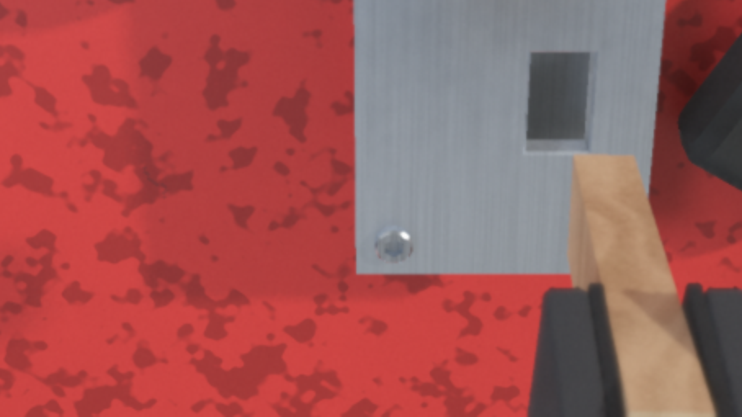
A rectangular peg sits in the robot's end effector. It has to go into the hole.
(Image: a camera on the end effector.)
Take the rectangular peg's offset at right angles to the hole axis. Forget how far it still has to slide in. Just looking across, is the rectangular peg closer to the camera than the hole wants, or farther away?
closer
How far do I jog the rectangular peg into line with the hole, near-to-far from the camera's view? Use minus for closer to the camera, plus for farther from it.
+1.4 mm
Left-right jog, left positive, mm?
1.1 mm
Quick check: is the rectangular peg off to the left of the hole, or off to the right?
It's off to the right.
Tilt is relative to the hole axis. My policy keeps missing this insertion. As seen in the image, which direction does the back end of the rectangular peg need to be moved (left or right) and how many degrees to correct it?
Right, 2.1 degrees
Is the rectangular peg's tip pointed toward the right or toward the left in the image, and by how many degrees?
Toward the right, 2.1°
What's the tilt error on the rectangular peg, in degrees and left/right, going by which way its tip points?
2.1° right
